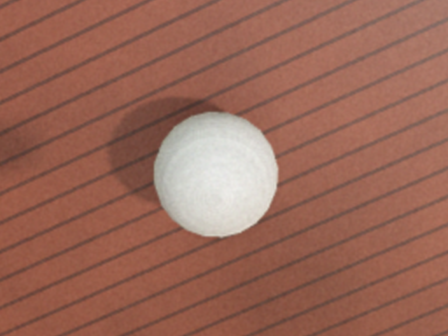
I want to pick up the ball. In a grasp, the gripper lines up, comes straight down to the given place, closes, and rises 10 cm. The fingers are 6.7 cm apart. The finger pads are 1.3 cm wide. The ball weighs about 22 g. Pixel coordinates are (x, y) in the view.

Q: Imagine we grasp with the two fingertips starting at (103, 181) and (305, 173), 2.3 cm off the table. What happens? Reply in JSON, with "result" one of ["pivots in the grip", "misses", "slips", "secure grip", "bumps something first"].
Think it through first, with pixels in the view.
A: Way in: clear.
The fingers overlap it by 1.8 cm from their tips.
Width at the pads: 4.0 cm
Once gripped, the pads press on it about 10° from head-on.
Weight: about 22 g
Center of mass: (215, 173), 0.1 cm horizontally from the middle of where it's gripped
The pads can hold that.
Answer: {"result": "secure grip"}
